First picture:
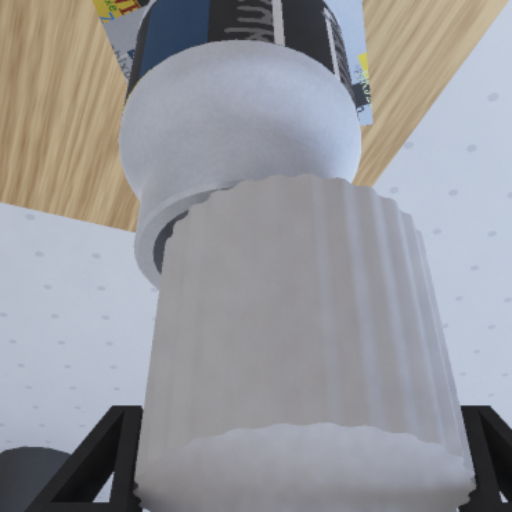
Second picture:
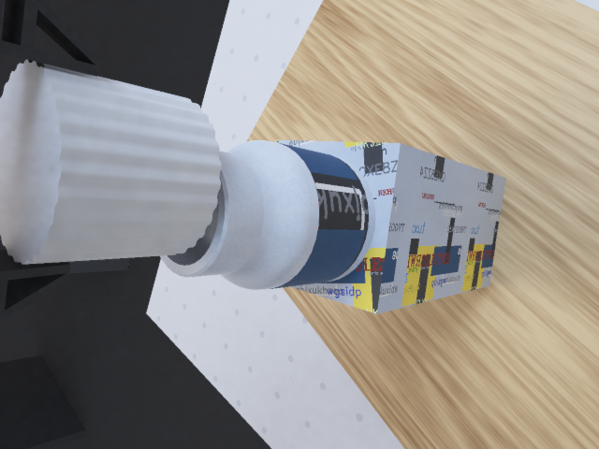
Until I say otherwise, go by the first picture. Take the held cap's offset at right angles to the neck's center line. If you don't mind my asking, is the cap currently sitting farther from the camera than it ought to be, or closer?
closer
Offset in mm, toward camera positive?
2.5 mm
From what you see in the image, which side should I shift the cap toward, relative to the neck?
The left
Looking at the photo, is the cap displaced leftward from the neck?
No
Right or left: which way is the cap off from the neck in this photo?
It's off to the right.
